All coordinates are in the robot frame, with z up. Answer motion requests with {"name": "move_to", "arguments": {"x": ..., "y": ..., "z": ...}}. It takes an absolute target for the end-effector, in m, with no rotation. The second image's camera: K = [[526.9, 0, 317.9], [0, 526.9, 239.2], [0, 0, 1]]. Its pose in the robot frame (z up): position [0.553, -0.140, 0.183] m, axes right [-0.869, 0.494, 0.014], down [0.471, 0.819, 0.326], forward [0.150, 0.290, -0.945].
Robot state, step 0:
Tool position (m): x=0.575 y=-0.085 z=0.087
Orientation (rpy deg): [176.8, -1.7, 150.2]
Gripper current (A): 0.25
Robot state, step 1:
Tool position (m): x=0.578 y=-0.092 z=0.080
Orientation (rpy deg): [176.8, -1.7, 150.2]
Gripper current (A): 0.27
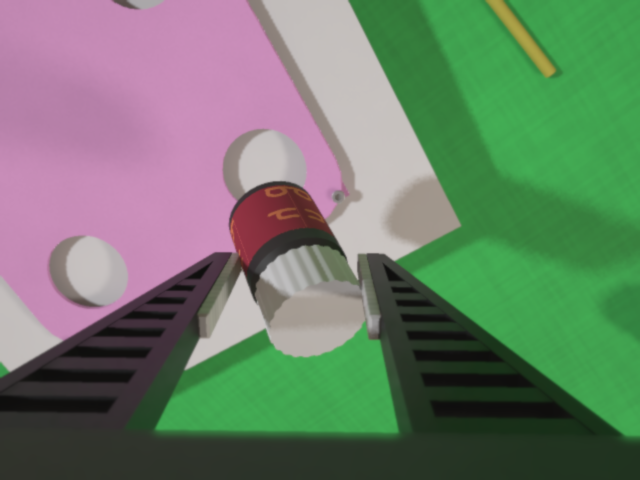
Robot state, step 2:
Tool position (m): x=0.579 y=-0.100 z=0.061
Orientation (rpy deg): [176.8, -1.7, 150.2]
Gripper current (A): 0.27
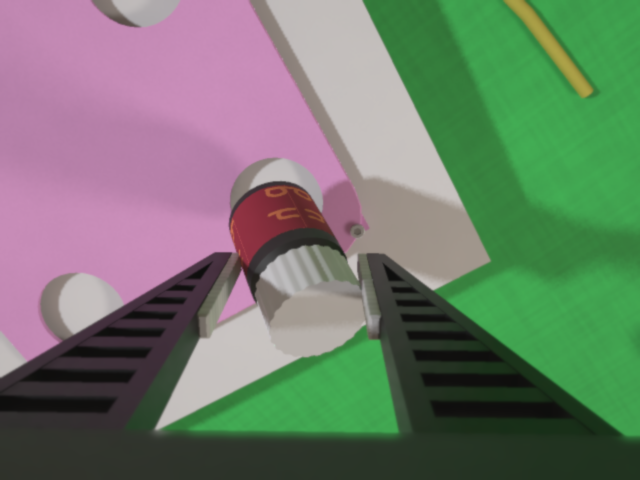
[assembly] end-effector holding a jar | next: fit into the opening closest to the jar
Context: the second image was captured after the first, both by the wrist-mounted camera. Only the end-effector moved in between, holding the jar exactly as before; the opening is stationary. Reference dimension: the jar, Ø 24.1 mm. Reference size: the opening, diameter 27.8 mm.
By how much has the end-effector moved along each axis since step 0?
x=0.004 y=-0.015 z=-0.026
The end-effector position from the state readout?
x=0.579 y=-0.100 z=0.061
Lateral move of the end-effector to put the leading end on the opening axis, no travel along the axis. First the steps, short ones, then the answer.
Now at x=0.579 y=-0.100 z=0.061
Move by x=0.000 y=0.001 z=0.000
x: 0.579 + 0.000 = 0.579
y: -0.100 + 0.001 = -0.099
z: 0.061 + 0.000 = 0.061
=> {"name": "move_to", "arguments": {"x": 0.579, "y": -0.099, "z": 0.061}}
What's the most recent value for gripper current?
0.27 A
